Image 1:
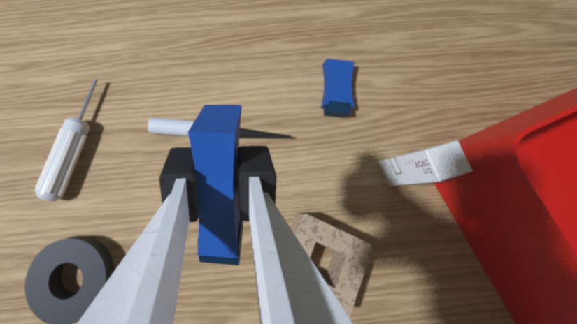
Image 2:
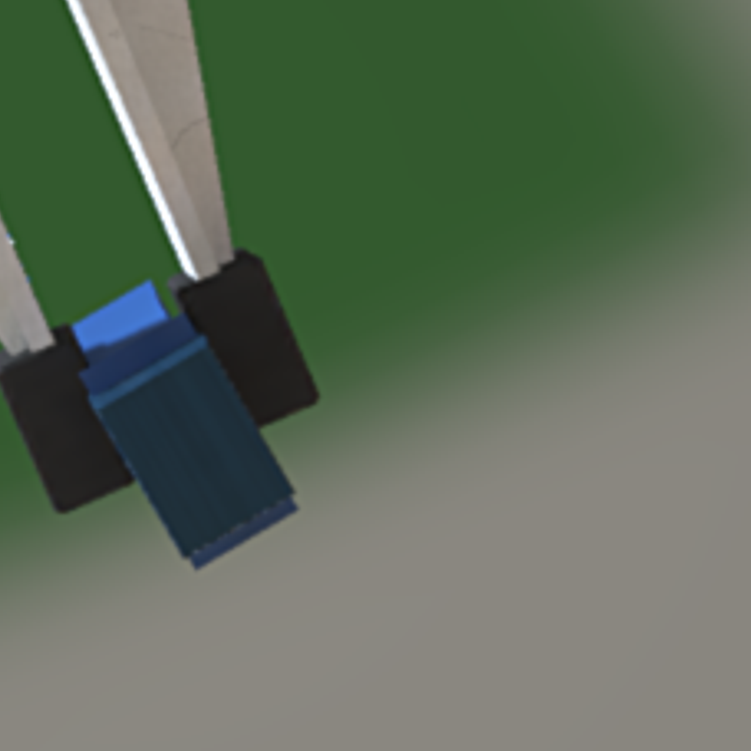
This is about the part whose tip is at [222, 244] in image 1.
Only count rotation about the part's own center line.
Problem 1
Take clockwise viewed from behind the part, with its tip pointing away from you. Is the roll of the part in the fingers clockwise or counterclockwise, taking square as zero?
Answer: clockwise

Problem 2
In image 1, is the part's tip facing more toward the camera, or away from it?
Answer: away
